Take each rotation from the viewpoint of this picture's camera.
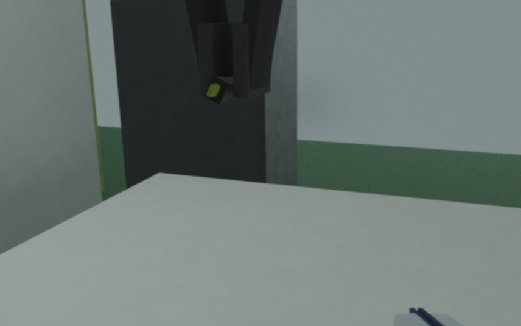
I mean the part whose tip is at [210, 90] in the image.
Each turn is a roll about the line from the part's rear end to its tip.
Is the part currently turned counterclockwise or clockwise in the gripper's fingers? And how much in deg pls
Clockwise, 25.4°
